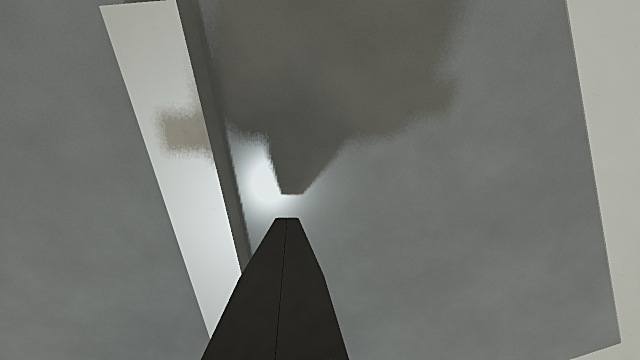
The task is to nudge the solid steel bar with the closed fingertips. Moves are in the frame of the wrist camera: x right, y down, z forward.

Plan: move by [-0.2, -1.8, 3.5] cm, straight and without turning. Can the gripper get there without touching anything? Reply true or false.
false

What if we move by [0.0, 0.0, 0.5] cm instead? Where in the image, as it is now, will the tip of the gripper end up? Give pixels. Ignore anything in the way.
[288, 218]

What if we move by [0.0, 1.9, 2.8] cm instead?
[291, 244]

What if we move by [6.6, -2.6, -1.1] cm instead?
[413, 172]

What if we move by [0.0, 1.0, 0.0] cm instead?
[287, 237]

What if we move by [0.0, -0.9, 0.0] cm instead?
[287, 204]
